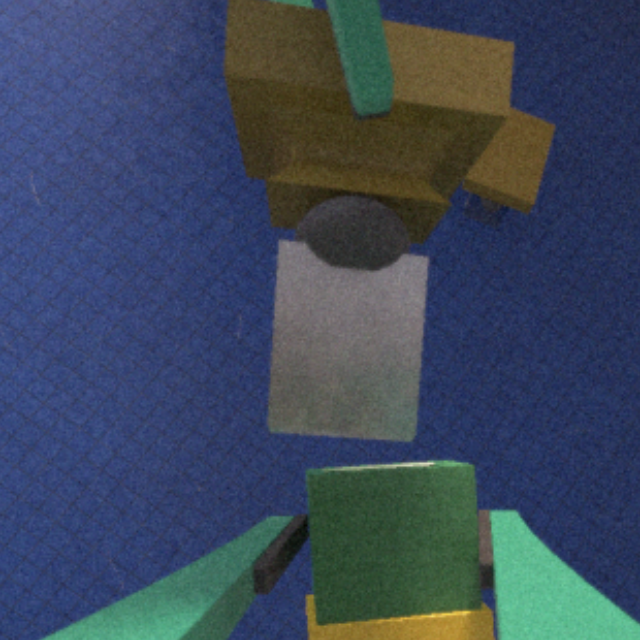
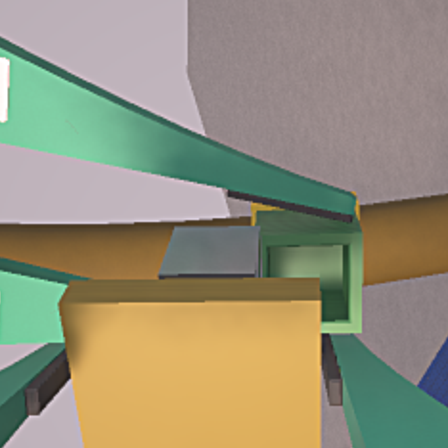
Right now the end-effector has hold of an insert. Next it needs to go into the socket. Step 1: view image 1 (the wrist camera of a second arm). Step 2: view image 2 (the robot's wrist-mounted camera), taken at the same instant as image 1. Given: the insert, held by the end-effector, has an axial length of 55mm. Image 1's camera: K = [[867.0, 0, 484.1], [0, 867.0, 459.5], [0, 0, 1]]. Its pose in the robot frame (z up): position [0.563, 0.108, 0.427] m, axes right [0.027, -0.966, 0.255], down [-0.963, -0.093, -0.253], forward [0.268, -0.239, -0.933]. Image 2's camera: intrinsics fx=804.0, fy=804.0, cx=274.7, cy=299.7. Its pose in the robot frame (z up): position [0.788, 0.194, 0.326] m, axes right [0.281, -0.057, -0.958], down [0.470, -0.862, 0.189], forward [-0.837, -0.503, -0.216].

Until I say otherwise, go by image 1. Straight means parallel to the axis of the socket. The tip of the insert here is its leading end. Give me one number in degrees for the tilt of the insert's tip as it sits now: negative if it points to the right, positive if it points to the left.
+7.2°

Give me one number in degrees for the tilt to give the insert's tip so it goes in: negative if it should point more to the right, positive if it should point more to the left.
-7.2°

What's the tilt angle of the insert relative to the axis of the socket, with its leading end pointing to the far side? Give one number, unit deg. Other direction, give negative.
1.4

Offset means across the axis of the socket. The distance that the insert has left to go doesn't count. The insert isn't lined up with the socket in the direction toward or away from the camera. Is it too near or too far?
Too near

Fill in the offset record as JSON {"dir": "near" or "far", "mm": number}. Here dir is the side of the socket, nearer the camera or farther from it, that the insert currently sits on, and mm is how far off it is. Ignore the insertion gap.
{"dir": "near", "mm": 23.9}
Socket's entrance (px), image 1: (384, 467)
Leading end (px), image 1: (339, 434)
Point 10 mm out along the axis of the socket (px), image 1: (381, 414)
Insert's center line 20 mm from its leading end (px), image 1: (347, 310)
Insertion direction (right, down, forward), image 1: [0.05, 1.00, 0.04]
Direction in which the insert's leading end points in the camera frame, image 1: [-0.07, 1.00, 0.04]
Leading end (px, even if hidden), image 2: (220, 263)
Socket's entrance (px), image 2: (309, 285)
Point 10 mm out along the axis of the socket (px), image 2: (310, 298)
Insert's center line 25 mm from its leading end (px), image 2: (210, 310)
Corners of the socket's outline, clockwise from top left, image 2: (267, 248), (349, 245), (349, 321), (270, 323)
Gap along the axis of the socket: 6.5 mm
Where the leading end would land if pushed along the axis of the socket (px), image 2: (222, 255)
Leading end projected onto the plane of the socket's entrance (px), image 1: (341, 475)
